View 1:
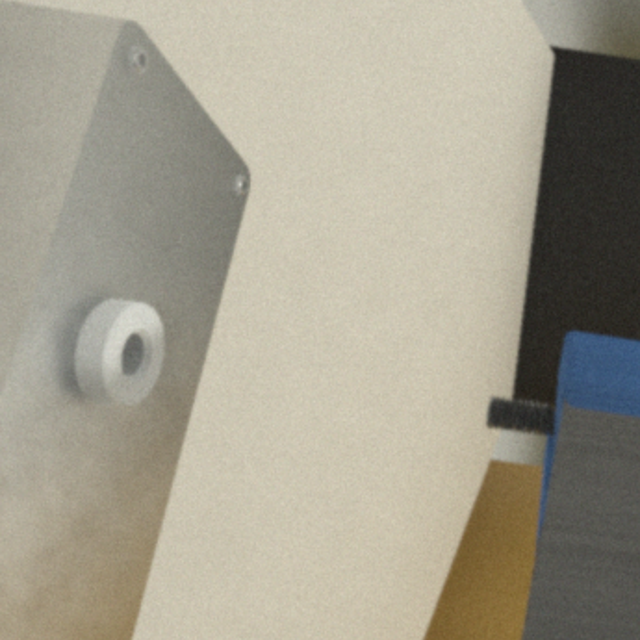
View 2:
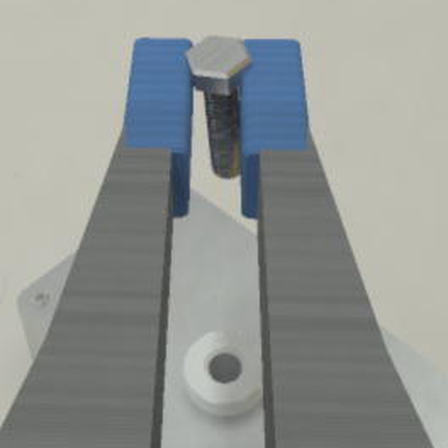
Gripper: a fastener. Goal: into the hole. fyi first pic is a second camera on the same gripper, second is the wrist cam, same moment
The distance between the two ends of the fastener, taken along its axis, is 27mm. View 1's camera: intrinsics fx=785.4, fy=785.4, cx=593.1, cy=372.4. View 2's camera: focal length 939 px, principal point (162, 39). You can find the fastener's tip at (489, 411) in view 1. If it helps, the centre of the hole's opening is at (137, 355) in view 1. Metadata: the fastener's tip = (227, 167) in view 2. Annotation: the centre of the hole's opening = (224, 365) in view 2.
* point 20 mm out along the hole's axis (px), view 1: (255, 372)
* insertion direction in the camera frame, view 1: [-0.99, -0.14, -0.02]
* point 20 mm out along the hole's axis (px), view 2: (222, 309)
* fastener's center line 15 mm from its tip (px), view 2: (222, 108)
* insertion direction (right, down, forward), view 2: [0.07, 0.78, 0.62]
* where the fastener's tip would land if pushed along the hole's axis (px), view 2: (234, 360)
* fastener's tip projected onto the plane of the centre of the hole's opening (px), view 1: (143, 362)
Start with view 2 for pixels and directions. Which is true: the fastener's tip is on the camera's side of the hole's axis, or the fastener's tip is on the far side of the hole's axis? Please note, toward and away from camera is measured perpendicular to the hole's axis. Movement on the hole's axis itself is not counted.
far side
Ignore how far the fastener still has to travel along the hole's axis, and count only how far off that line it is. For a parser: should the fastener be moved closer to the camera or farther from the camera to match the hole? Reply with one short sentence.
It should be moved closer to the camera.
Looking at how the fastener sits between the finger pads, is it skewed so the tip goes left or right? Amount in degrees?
4° right
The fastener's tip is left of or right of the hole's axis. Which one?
right
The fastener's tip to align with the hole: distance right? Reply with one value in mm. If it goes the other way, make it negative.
-2.1
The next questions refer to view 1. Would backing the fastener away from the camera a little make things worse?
Yes
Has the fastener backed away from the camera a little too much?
Yes
